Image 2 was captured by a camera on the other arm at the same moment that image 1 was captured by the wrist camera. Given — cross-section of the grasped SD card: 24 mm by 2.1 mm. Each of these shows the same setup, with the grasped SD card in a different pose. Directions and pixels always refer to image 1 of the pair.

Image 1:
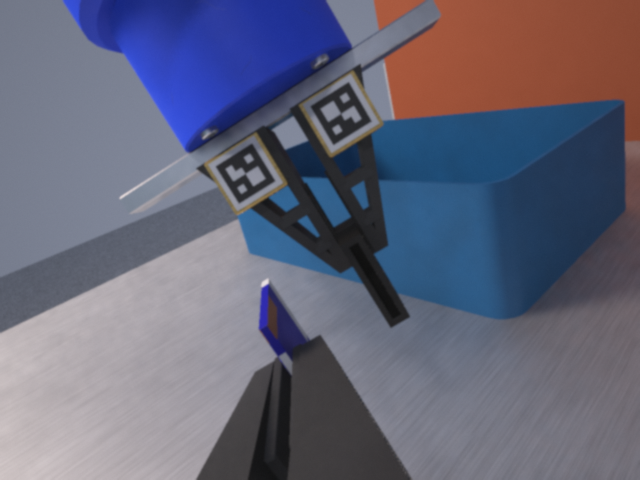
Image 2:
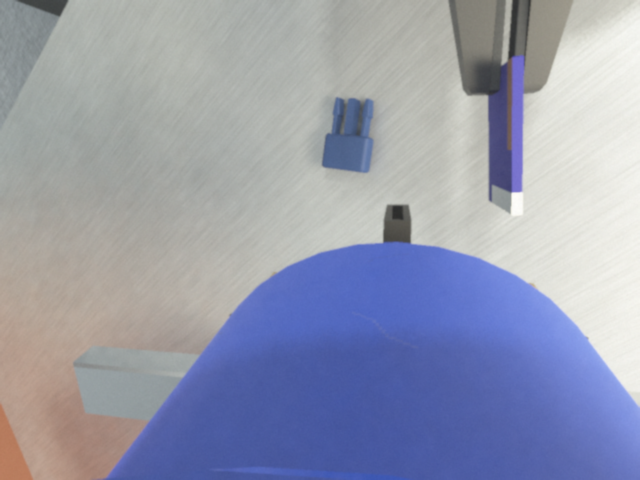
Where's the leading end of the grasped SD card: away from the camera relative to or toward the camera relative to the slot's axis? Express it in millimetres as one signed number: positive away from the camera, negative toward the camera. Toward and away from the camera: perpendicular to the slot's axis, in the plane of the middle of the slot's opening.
4.3
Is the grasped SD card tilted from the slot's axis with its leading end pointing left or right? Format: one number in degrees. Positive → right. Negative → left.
-4
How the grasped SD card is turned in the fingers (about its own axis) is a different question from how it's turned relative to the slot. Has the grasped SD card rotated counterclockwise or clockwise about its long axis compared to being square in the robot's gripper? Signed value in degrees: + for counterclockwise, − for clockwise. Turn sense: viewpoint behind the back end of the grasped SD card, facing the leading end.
0
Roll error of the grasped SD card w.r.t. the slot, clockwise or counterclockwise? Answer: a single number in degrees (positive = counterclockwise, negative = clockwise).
0
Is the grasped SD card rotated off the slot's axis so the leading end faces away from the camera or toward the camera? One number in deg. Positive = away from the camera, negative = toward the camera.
2
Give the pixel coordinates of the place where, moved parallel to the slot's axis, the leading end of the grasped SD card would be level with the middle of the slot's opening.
(289,312)
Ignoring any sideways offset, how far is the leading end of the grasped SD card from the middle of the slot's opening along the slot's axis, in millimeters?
2.2 mm

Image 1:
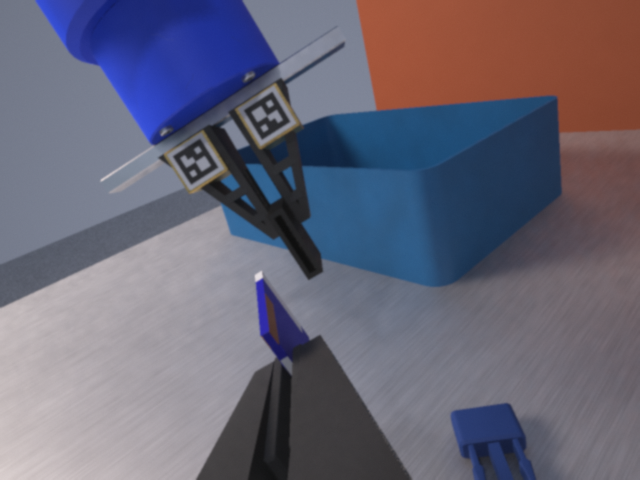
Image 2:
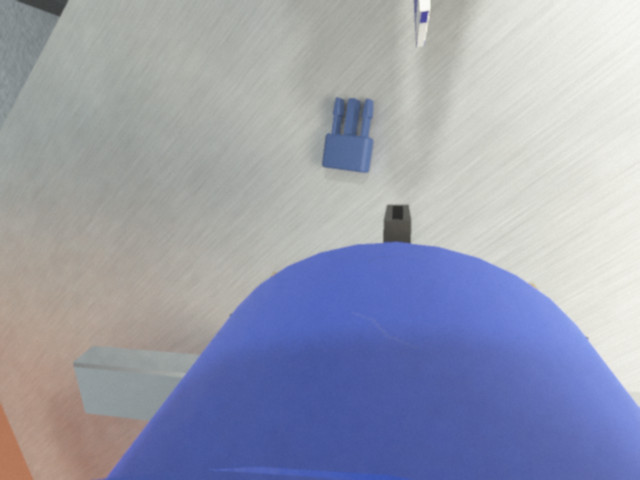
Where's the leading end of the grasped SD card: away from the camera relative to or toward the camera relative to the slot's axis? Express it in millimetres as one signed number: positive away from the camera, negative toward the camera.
4.5
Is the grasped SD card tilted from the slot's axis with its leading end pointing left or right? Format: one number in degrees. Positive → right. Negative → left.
-7
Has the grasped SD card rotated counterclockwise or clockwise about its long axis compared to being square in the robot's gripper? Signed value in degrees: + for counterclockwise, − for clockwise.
0
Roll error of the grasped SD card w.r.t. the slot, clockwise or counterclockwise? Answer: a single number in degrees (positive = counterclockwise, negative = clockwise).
0
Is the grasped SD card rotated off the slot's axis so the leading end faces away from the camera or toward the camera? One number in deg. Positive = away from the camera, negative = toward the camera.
-2
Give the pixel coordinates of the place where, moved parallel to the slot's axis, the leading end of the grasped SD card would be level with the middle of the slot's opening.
(287,256)
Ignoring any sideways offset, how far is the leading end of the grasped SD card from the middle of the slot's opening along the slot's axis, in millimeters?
44.4 mm

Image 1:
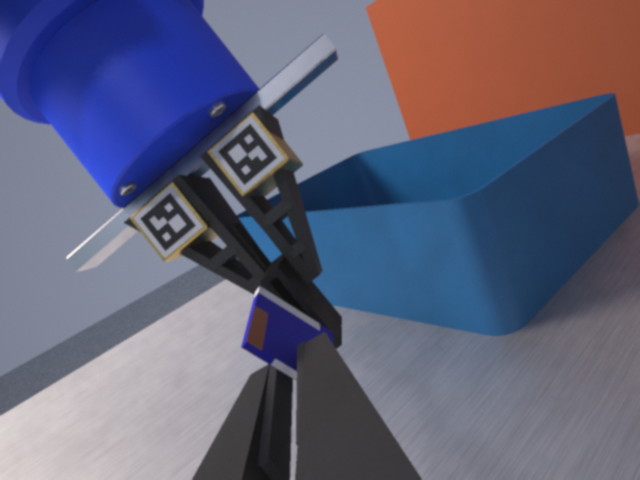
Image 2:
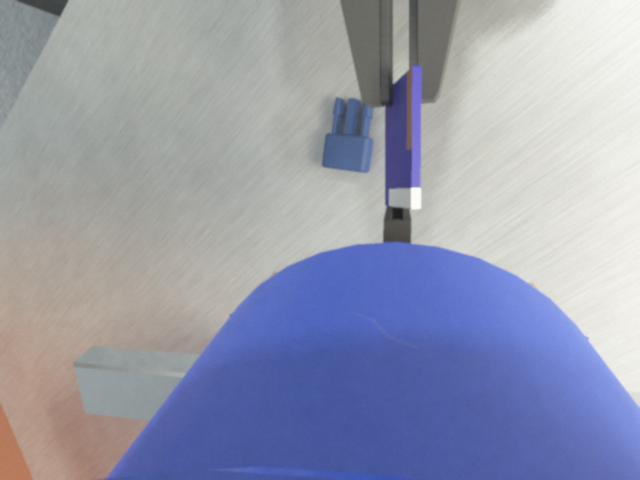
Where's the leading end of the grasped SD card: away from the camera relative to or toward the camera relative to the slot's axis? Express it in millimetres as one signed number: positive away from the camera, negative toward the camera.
-0.4
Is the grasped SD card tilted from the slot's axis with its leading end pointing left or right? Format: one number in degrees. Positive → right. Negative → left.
-6
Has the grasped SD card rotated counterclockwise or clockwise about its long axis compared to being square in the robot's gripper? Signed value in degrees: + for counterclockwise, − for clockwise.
24
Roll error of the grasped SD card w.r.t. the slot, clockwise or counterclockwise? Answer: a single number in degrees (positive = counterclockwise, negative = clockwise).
16
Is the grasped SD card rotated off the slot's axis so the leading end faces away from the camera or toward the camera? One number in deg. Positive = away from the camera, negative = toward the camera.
-3
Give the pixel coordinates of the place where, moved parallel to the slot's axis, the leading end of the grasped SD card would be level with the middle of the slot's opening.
(294,310)
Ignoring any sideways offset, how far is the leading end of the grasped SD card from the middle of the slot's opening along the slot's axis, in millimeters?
1.4 mm

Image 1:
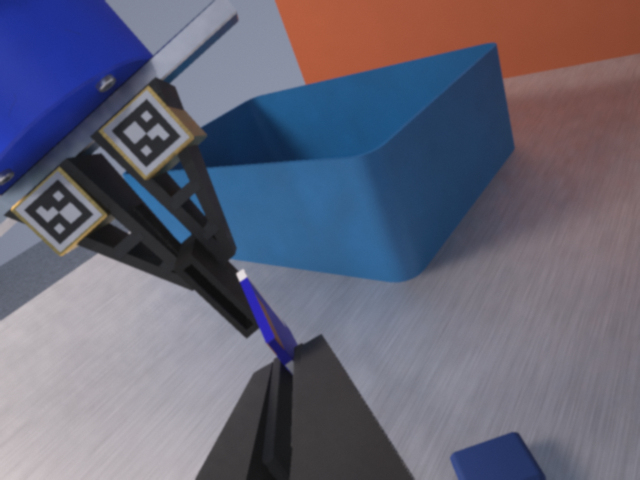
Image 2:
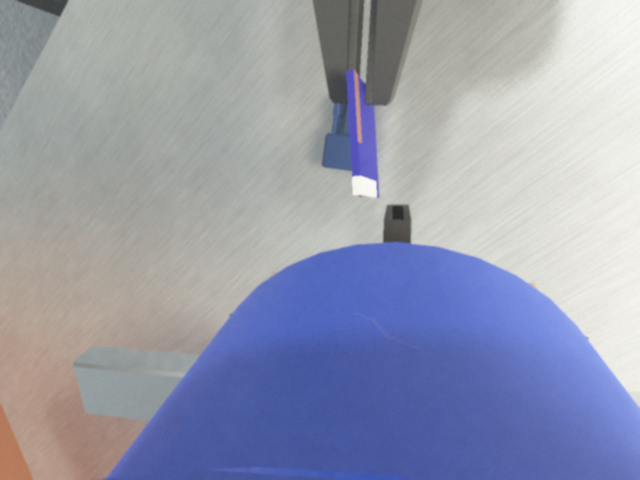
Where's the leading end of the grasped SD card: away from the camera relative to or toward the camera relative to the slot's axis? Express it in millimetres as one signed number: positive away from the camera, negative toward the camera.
0.8
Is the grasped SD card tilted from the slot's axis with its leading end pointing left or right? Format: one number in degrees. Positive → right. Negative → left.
-9
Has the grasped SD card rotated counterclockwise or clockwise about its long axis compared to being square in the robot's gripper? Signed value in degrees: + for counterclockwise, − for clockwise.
-2
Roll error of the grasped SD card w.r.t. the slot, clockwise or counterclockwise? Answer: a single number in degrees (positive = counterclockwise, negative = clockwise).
-8
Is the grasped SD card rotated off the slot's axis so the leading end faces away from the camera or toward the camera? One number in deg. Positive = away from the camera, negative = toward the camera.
-4
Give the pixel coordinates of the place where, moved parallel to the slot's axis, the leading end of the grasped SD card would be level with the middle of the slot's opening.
(263,297)
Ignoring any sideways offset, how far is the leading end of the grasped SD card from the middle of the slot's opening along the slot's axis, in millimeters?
2.9 mm

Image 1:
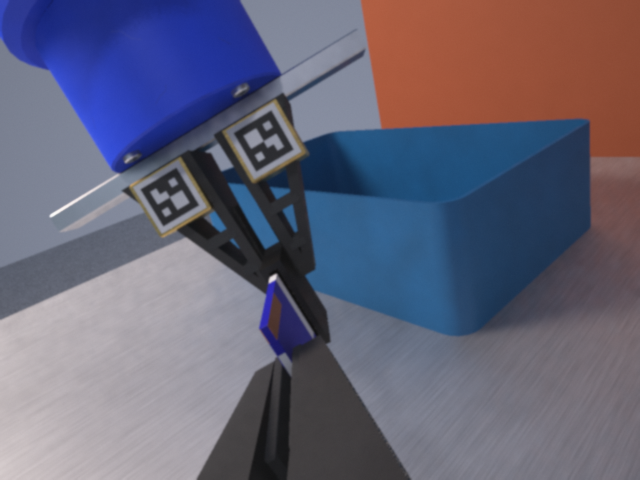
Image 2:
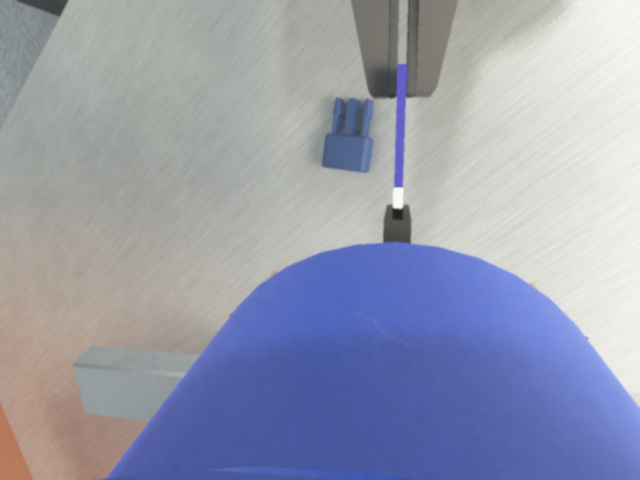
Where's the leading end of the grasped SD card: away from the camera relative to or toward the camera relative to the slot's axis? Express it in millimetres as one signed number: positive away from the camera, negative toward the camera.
0.1
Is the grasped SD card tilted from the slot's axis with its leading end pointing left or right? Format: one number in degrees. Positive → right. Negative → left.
0
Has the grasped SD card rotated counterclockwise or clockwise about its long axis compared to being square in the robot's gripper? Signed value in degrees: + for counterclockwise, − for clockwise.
-1
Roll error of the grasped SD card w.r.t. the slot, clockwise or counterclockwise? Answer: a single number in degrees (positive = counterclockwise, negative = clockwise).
0
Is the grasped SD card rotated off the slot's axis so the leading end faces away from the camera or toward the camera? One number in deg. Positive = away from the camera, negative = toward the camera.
0
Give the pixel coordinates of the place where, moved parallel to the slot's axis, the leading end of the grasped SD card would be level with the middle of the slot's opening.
(296,307)
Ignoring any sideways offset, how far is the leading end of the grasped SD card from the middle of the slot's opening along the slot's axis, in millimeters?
2.7 mm
